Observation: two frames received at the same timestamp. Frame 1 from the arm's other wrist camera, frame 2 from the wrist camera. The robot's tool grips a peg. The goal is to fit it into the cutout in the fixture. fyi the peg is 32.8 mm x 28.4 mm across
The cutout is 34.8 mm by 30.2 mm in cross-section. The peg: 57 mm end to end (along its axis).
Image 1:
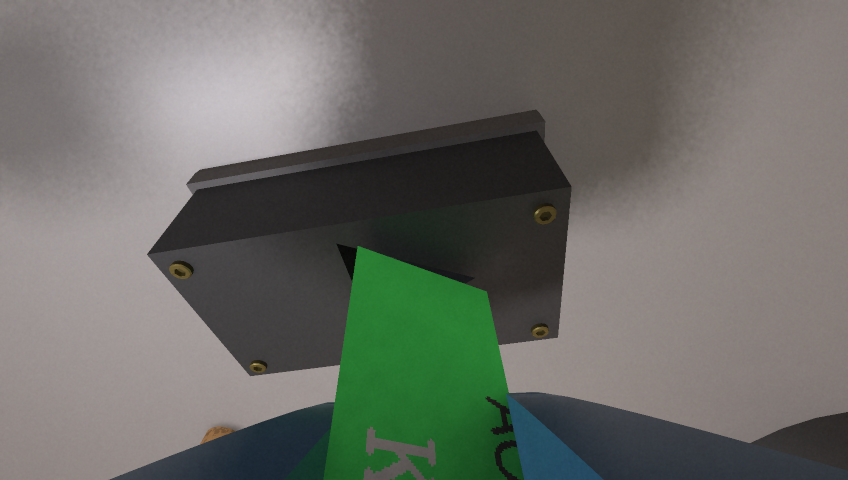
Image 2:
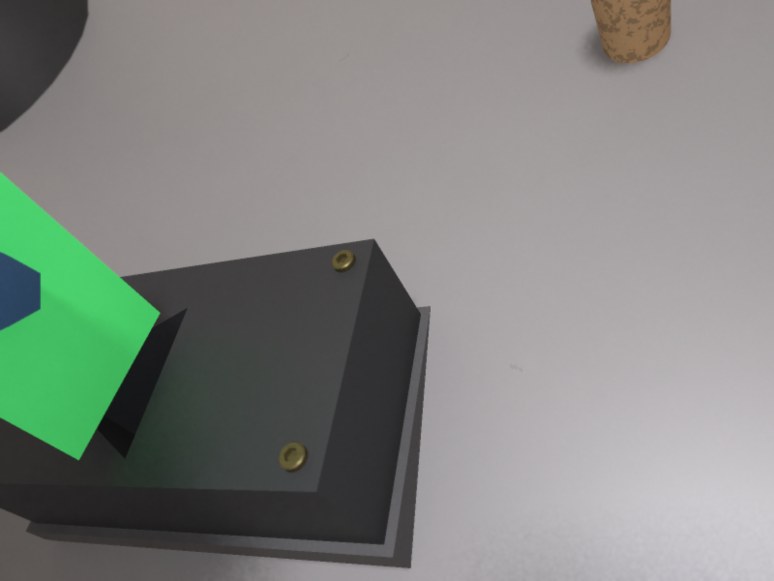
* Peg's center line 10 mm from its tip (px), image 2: (53, 353)
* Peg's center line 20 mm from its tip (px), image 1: (407, 371)
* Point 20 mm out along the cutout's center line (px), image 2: (49, 328)
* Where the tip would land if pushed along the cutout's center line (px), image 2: (106, 389)
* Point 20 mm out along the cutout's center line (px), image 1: (394, 358)
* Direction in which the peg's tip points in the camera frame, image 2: [0.38, 0.58, 0.71]
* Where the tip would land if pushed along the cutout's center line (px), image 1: (407, 281)
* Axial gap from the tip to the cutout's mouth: 4.7 mm
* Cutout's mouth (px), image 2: (122, 379)
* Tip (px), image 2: (90, 378)
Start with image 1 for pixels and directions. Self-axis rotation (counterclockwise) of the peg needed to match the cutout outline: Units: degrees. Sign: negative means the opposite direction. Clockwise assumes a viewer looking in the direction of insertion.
+7
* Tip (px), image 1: (407, 295)
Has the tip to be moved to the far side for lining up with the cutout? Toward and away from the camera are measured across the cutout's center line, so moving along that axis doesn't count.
Yes
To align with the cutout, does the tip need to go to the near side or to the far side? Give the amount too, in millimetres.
2.7 mm to the far side
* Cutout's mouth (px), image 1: (395, 289)
